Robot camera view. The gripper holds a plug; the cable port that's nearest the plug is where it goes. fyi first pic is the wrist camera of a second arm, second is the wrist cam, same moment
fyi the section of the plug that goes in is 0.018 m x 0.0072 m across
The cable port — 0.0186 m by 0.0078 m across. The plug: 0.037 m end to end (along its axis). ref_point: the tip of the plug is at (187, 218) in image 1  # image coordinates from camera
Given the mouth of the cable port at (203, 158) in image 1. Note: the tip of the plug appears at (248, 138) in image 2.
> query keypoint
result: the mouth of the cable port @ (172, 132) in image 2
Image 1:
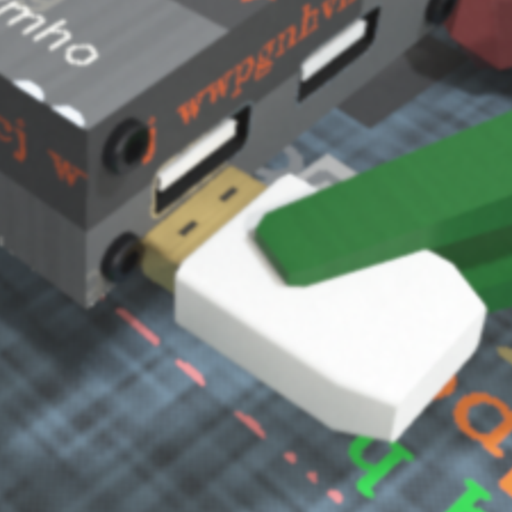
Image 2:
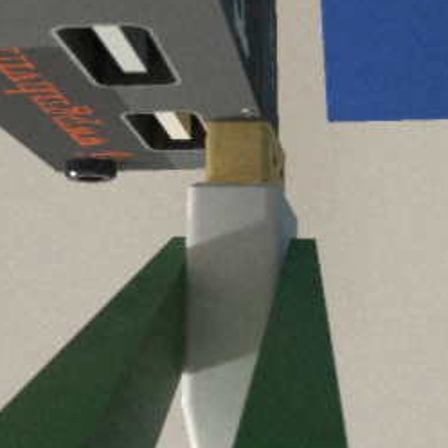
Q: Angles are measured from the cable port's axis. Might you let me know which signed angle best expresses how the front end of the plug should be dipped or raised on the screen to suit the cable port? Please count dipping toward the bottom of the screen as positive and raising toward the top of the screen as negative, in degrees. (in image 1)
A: -2°
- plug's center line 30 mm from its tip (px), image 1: (387, 341)

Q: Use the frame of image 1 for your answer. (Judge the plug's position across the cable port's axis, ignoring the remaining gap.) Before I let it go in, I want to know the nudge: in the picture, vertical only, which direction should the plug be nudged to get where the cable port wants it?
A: Up

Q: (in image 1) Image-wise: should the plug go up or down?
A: Up
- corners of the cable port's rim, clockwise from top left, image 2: (121, 113), (194, 111), (216, 148), (152, 150)
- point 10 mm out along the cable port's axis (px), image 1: (267, 198)
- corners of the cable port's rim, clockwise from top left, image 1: (155, 173), (252, 100), (246, 145), (153, 219)

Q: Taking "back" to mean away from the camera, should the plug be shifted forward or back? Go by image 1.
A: forward

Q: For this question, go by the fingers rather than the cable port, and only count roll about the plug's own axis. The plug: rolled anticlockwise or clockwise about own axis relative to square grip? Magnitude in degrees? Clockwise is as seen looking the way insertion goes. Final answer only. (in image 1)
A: anticlockwise, 2°
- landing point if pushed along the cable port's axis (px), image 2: (248, 135)
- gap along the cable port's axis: 0 mm
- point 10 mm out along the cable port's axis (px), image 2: (173, 219)

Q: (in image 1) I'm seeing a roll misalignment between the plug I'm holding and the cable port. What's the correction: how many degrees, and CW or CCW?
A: 2° CW
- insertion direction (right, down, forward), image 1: [-0.71, -0.46, 0.53]

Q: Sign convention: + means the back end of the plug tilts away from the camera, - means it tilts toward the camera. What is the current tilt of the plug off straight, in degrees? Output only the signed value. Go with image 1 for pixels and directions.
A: -2

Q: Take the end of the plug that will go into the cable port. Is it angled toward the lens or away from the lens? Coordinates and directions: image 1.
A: Away from the lens
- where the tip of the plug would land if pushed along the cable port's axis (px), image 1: (185, 217)

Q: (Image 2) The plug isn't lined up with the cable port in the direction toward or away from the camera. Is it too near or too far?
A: Too far
